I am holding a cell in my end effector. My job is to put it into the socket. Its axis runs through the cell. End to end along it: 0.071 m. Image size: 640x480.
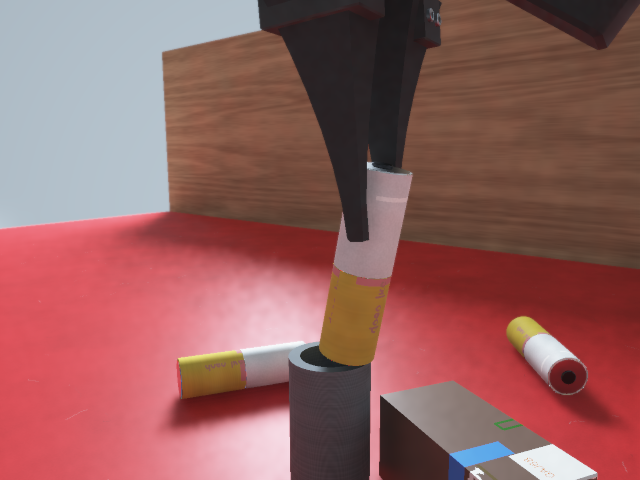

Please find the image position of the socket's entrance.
(329, 355)

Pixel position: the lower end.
(346, 352)

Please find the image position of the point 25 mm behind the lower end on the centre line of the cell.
(358, 290)

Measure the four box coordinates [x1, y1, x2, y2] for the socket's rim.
[300, 344, 359, 367]

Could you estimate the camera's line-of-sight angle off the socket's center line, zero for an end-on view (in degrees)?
68

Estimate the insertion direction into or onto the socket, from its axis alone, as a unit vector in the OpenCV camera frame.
[0.01, 0.99, 0.16]

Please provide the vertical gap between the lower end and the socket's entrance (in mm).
2.6

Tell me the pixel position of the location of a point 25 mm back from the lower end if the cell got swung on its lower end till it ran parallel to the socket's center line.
(346, 287)

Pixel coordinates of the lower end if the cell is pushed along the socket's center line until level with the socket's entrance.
(346, 358)

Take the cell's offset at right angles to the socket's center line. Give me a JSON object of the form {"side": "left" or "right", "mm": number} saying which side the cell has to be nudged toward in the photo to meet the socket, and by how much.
{"side": "left", "mm": 6.2}

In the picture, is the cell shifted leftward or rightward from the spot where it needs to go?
It's shifted rightward.

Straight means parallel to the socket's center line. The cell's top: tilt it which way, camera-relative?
Away from the camera.

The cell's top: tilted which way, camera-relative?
Toward the camera.

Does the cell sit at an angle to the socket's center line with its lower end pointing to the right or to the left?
Left

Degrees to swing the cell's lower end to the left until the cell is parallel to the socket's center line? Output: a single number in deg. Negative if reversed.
-10
